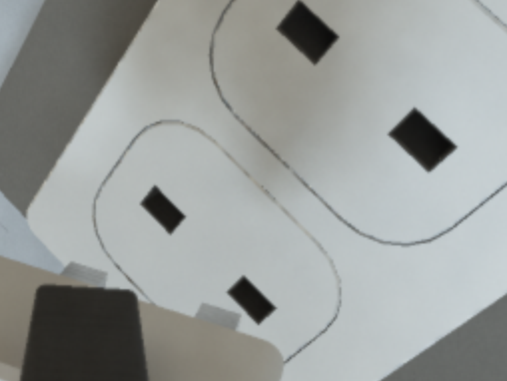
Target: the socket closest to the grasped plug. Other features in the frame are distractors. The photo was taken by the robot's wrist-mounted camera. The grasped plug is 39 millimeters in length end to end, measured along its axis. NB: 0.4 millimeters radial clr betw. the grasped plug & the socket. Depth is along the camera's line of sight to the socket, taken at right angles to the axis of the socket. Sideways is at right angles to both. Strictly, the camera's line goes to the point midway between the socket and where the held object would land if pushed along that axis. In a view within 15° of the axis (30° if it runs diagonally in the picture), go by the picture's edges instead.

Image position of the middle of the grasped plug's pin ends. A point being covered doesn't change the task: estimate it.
x=153, y=296

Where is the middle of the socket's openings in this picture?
x=206, y=254

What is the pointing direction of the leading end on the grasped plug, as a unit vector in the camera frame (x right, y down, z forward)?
[0.36, -0.42, 0.83]

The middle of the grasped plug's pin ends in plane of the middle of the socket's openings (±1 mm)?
No

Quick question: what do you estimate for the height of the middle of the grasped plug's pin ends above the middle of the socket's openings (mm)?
18.8 mm

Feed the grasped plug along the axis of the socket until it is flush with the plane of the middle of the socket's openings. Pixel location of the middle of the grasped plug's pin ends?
x=212, y=246

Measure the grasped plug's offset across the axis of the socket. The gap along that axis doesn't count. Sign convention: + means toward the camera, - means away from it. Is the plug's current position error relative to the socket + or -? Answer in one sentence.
The error is +.

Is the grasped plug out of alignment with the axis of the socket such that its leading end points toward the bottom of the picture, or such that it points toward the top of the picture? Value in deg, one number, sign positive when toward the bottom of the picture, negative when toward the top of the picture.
-10

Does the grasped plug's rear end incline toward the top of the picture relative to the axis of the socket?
No

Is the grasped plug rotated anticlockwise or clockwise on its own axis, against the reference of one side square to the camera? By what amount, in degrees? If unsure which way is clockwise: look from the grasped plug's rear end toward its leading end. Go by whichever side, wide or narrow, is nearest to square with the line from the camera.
Anticlockwise, 19°

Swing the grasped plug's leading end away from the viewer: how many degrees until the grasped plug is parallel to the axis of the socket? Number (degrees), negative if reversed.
-11

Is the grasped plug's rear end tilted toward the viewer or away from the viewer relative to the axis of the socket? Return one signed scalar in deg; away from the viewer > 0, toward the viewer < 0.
-11

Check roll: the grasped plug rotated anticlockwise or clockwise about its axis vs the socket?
Anticlockwise

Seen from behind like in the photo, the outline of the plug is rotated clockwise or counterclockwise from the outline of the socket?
counterclockwise

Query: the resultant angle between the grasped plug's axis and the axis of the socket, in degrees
15°
